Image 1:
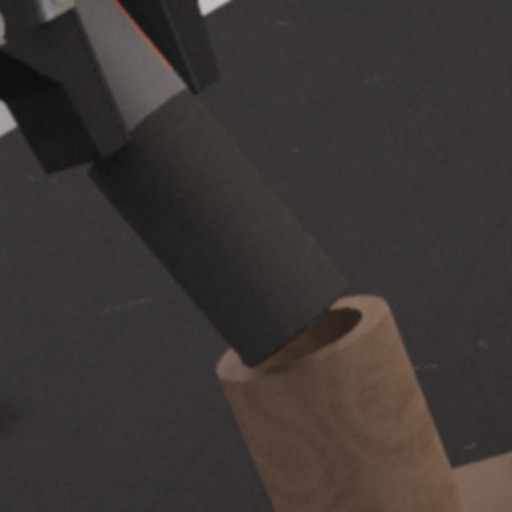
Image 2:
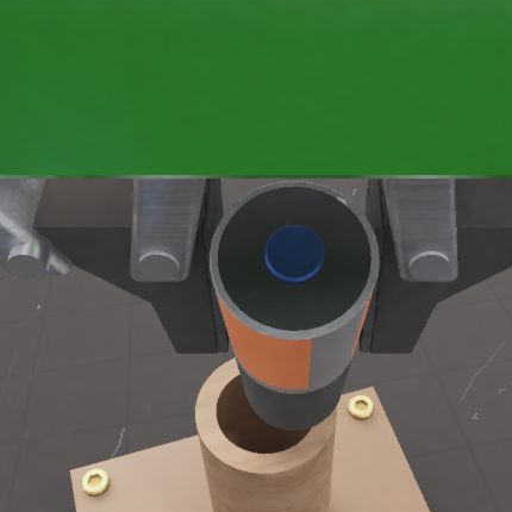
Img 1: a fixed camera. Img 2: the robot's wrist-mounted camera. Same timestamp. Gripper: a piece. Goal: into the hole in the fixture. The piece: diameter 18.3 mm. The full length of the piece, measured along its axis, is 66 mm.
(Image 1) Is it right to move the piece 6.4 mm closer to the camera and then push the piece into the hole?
No. That move goes the wrong way. Tilt the piece's tail end 17° right and 12° closer to the camera, pivoting on its leading end. Move the piece 6.4 mm farther from the camera. Then guide it straight in.
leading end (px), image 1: (300, 328)
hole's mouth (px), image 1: (301, 337)
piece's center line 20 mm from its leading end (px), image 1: (208, 217)
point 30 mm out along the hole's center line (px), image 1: (222, 144)
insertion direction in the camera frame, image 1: [0.37, 0.87, 0.32]
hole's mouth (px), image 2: (266, 408)
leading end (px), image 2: (293, 381)
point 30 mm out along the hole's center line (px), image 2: (260, 308)
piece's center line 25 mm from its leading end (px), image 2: (293, 348)
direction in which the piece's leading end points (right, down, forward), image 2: [0.00, 0.30, 0.95]
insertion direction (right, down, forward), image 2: [0.00, 0.62, 0.78]
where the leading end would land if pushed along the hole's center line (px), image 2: (293, 391)
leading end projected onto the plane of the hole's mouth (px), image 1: (308, 348)

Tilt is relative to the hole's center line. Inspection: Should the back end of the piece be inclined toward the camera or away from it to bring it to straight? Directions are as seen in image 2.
The back end should be inclined 21° away from the camera.

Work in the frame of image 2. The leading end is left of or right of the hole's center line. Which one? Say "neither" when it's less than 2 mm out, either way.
right
